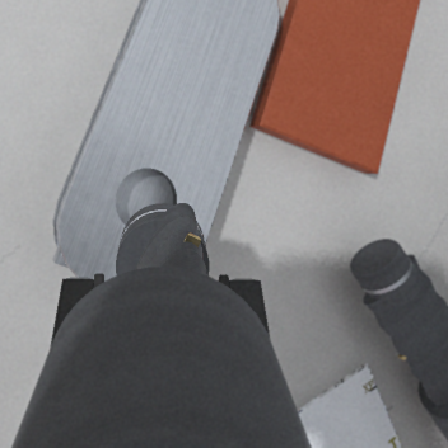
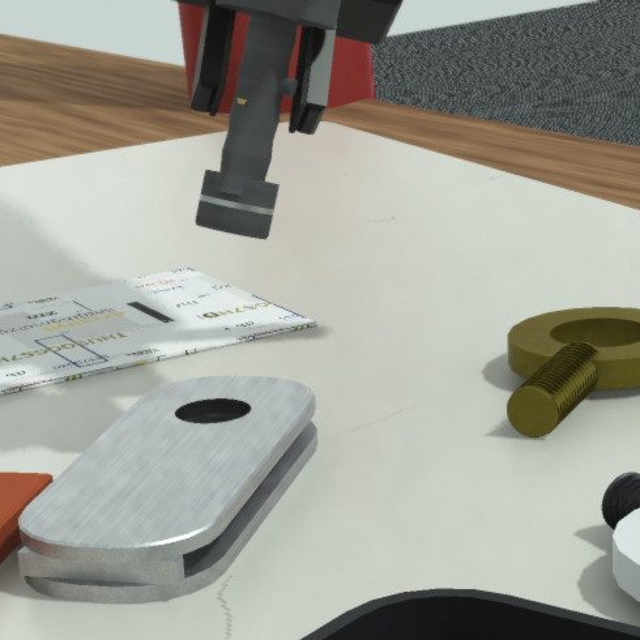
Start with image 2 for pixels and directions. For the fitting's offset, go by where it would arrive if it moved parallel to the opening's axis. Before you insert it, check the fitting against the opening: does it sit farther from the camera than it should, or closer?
Farther
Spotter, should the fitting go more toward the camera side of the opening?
Yes
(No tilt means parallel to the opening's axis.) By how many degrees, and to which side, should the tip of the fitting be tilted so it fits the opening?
15.9° to the right
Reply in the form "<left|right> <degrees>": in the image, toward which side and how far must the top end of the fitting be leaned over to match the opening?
left 15.9
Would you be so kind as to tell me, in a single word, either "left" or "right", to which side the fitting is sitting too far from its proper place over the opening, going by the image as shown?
right
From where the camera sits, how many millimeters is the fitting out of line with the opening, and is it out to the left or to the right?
6 mm, to the right
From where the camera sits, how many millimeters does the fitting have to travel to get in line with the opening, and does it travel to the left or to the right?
6 mm, to the left
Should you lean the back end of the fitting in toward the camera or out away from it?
toward
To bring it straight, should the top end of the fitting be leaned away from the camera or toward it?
Lean it 10.8 degrees toward the camera.
